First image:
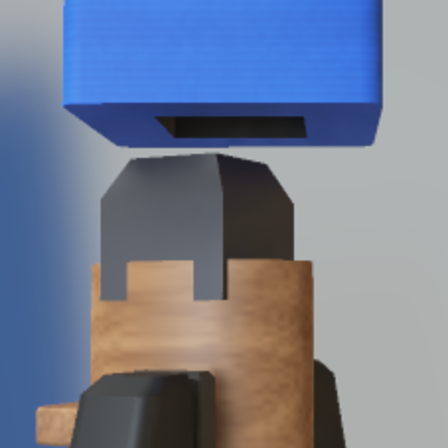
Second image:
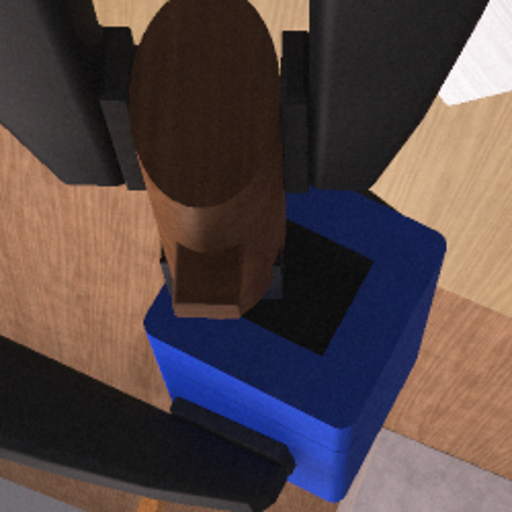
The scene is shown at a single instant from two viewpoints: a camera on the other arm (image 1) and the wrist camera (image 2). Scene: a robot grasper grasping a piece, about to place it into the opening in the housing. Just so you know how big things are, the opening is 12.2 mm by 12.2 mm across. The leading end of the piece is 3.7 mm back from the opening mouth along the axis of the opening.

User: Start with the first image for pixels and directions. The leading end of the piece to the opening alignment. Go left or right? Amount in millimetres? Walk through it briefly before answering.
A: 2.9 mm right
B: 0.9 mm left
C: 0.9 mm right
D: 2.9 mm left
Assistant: Tip at [200, 161], opening at [235, 127]
Gap along the axis ≈ 3.7 mm
Pushed straight in, it lands at [200, 115]
Its miss has a component of 35.1 px left
Scale that way ≈ 12.01 px/mm
Offset = 35.1 / 12.01 = 2.9 mm
So: A
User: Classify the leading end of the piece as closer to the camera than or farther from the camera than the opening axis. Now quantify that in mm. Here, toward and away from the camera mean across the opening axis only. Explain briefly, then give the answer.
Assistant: The first image: tip at [200, 161], opening at [235, 127]
The second image: tip at [230, 259], opening at [297, 283]
Let g be the gap along the axis, d the offset away from the first image's camera, and s the offset to the right in the first image
s ≈ -2.9 mm
In the first image it looks 2.7 mm out along the axis: 0.99 g + 0.15 d = 2.7
In the second image it looks -6.8 mm across the axis (right is positive): 0.82 d + 0.57 s = -6.8
Solving: g = 3.7 mm, d = -6.3 mm
So: closer, 6.3 mm
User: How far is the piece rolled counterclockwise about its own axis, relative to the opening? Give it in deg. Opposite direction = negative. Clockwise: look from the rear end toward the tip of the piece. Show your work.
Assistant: Across its tip, its midline runs from [159, 164] to [242, 158]
Matched to the opening, that would run from [151, 161] to [249, 161]
So it's rolled about 26° counterclockwise
So: 26
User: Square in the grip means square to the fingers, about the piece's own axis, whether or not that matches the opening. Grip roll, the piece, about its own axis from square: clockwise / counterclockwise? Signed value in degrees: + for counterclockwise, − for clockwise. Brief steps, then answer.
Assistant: Across its tip, its midline runs from [159, 164] to [242, 158]
Square in the fingers, that would run from [159, 164] to [241, 158]
So it's rolled about 1° clockwise
So: -1
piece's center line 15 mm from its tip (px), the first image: [199, 347]
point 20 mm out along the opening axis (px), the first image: [235, 359]
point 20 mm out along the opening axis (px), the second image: [295, 195]
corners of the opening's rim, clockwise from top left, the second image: [273, 211], [374, 260], [322, 356], [218, 305]
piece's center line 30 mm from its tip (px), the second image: [206, 101]
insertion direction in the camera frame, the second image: [-0.04, 0.26, 0.97]
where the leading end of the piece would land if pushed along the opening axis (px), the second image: [232, 274]
